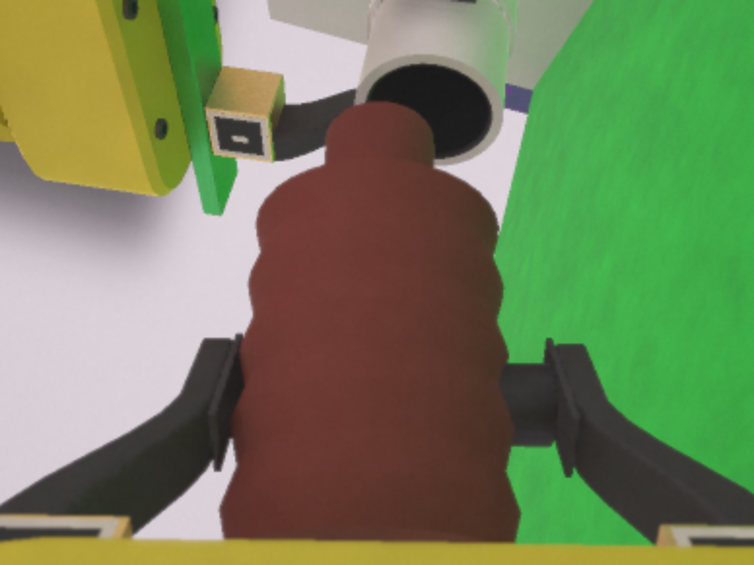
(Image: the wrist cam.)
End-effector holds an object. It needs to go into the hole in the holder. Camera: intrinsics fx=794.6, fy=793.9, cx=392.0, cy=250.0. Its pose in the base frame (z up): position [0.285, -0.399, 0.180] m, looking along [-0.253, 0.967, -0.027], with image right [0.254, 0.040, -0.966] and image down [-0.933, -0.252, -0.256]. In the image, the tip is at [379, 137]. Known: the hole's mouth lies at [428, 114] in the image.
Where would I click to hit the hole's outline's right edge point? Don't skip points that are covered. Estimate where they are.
[486, 124]

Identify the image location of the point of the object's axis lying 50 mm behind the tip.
[374, 354]

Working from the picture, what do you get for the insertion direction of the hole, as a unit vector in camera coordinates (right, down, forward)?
[0.13, -0.79, 0.60]

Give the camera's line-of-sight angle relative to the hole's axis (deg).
43°

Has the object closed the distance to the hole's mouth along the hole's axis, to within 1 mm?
no

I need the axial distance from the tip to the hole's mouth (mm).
8.3 mm

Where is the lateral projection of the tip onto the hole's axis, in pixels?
[424, 141]

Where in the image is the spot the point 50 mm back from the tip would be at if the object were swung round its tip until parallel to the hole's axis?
[339, 342]

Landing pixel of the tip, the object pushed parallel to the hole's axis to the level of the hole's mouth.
[385, 110]

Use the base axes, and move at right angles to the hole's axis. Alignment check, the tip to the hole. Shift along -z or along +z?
-z

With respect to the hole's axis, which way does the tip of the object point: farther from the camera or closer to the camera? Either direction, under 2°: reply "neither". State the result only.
closer

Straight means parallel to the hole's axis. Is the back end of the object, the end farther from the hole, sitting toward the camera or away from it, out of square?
Away from it

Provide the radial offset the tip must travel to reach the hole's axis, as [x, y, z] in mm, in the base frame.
[1.6, -0.6, -9.1]

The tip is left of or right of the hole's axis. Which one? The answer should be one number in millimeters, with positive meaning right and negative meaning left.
-9.2

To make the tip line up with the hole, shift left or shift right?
right

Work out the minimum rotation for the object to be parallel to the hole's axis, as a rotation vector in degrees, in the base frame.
[-6, 5, 3]

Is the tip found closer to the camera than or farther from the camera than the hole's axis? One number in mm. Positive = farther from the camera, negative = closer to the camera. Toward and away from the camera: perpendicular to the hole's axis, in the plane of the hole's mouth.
1.1
